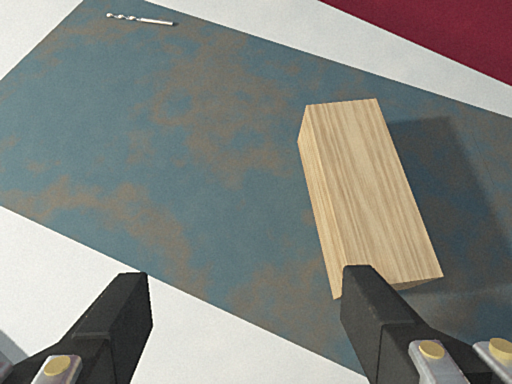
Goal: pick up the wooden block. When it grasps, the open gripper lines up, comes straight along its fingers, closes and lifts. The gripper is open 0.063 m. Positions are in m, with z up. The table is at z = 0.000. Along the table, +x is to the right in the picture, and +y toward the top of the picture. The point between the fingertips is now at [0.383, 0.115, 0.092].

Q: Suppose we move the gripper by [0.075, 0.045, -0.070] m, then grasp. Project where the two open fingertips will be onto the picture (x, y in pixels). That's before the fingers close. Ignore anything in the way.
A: [321, 235] and [425, 232]

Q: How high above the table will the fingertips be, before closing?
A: 0.022 m

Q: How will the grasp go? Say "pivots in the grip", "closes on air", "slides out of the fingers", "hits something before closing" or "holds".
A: holds

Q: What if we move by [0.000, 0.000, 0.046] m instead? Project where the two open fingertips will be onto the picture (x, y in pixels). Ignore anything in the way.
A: [87, 272] and [399, 262]

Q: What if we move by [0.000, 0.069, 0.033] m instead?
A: [152, 66] and [343, 64]

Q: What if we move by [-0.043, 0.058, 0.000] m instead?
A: [64, 149] and [221, 146]
